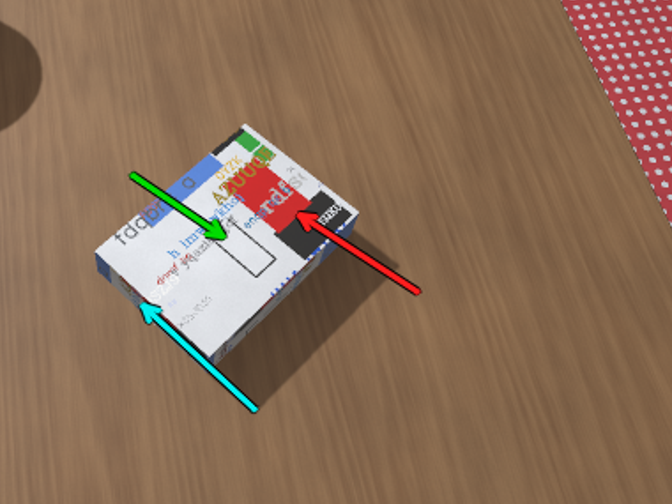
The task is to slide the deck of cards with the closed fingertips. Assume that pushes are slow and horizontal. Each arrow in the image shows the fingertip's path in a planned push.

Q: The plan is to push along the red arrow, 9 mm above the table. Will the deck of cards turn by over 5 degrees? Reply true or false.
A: true
